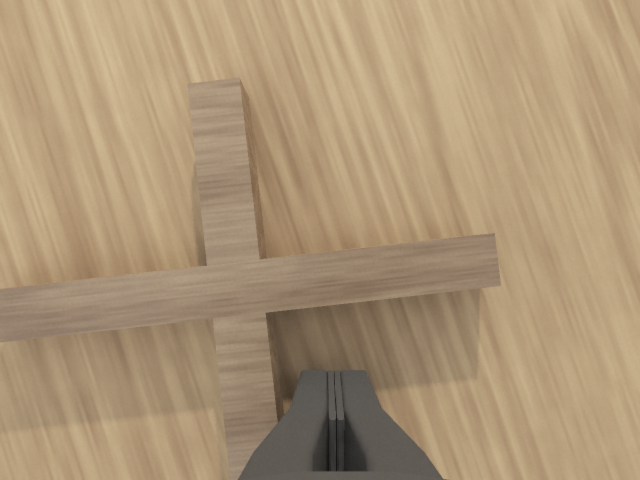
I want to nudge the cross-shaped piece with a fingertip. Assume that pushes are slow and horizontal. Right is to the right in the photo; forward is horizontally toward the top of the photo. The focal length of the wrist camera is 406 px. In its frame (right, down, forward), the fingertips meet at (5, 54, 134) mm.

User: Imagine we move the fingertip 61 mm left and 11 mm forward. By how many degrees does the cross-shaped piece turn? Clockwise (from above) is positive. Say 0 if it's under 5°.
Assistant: 42

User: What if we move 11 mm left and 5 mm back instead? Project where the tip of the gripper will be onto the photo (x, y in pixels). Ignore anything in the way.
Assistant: (301, 417)
